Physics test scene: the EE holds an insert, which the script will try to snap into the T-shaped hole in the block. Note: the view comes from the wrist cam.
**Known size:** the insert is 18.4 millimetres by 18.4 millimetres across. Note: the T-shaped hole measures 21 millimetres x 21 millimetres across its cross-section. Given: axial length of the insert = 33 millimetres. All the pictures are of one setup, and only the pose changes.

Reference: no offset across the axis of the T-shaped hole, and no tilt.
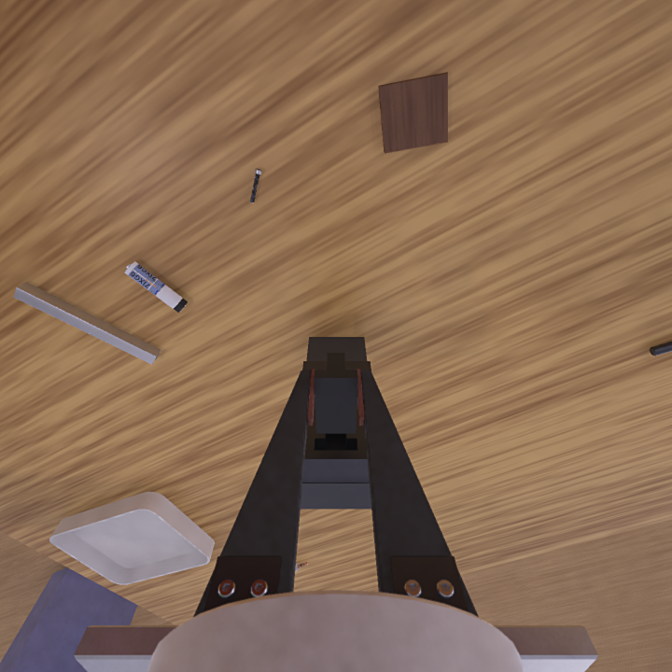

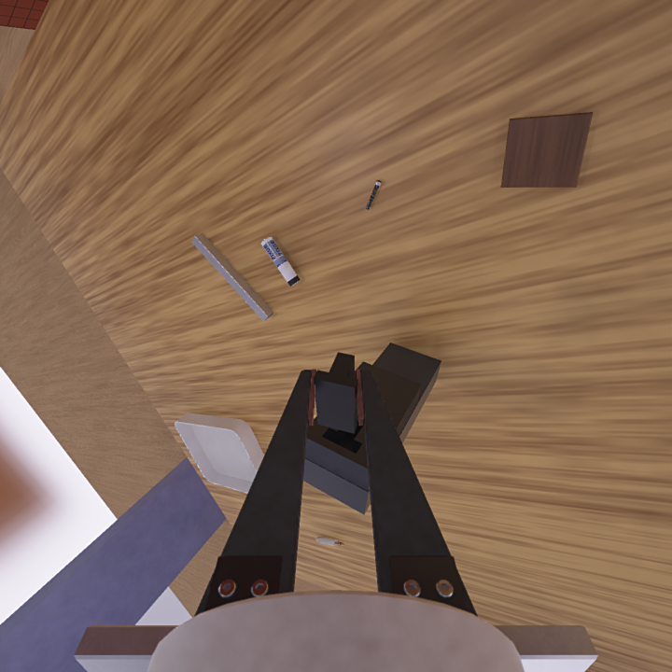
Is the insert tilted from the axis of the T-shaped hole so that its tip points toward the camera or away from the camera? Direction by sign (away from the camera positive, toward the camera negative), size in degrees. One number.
8
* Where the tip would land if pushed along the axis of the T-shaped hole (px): (338, 444)
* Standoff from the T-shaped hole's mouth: 23.0 mm
